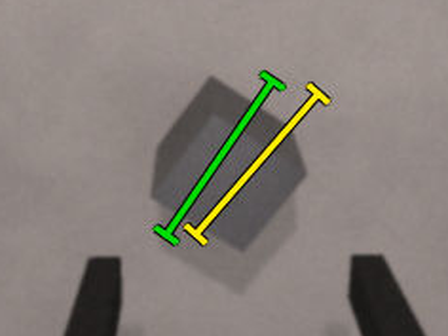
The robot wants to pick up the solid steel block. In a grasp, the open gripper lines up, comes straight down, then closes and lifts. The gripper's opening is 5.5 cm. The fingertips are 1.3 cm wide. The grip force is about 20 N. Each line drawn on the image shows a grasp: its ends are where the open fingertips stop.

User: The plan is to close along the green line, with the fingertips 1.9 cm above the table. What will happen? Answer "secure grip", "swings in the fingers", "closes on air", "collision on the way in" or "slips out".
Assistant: secure grip
